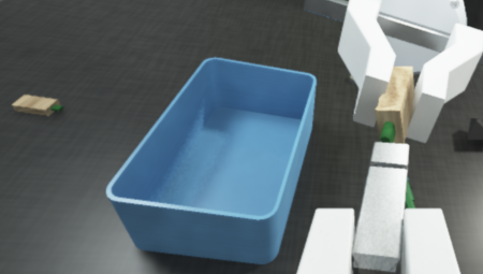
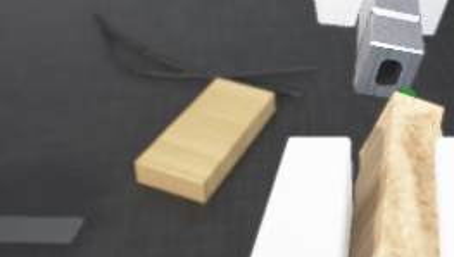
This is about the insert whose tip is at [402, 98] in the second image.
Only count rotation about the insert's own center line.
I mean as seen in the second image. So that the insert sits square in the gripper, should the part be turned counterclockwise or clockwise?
Counterclockwise
